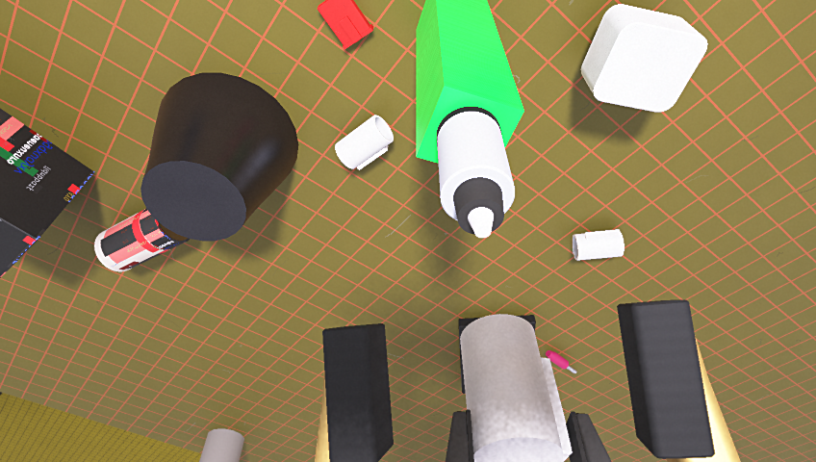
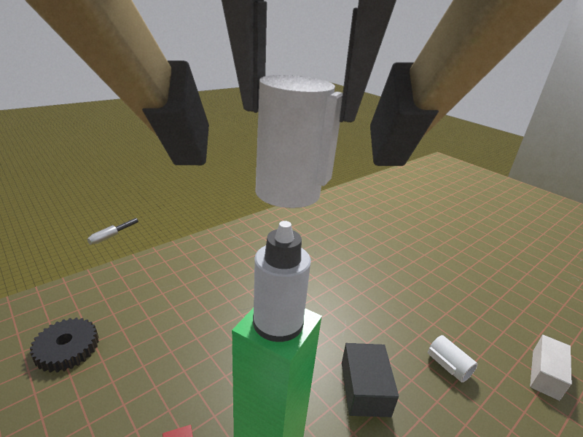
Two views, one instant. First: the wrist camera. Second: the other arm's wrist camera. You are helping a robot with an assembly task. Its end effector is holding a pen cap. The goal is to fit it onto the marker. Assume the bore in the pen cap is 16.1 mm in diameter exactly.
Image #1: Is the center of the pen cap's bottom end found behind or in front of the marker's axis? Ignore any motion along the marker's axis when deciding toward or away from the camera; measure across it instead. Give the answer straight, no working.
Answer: Behind

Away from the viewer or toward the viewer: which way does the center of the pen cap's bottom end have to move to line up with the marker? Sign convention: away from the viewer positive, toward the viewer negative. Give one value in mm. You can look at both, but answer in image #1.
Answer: -17.7

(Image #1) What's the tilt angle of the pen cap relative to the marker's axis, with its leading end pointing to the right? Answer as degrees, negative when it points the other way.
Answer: -0.8

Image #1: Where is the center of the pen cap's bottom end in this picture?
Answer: (497, 336)

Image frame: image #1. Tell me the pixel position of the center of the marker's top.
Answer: (482, 231)

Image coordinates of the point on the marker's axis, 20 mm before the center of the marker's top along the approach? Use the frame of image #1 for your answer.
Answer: (491, 286)

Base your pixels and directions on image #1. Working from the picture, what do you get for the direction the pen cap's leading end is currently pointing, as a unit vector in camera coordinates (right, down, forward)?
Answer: [0.00, -0.66, 0.75]

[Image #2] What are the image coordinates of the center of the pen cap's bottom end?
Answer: (287, 192)

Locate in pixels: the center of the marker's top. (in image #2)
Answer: (285, 224)

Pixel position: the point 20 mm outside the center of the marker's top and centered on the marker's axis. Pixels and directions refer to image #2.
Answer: (288, 174)

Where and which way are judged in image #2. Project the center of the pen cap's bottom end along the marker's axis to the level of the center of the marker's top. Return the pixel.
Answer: (283, 251)

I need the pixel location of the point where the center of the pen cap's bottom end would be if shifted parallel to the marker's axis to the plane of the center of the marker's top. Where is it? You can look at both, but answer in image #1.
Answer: (488, 276)
